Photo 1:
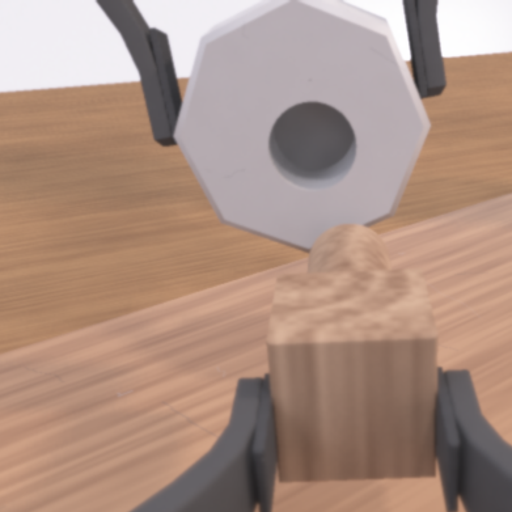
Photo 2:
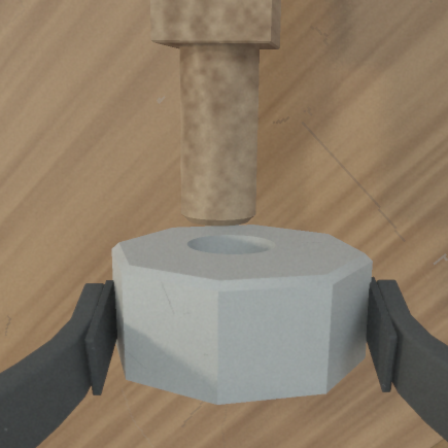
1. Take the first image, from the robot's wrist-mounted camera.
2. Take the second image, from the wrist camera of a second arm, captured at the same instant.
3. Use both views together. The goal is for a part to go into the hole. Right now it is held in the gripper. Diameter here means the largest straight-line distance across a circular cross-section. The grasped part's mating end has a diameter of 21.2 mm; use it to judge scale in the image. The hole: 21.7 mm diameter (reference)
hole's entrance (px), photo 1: (312, 147)
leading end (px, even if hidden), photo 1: (349, 260)
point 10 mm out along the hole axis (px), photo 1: (311, 157)
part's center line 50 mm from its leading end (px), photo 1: (352, 342)
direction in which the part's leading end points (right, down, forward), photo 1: [0.00, -0.48, 0.88]
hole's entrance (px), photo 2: (231, 244)
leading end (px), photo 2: (218, 220)
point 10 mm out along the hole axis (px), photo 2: (231, 203)
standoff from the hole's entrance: 0.0002 m
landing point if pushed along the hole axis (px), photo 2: (218, 220)
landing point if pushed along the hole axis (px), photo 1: (349, 260)

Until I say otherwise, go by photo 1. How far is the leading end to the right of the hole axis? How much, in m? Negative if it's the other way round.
0.0097

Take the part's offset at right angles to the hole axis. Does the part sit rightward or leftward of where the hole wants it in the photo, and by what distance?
Rightward, 9.7 mm

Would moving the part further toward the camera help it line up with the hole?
Yes
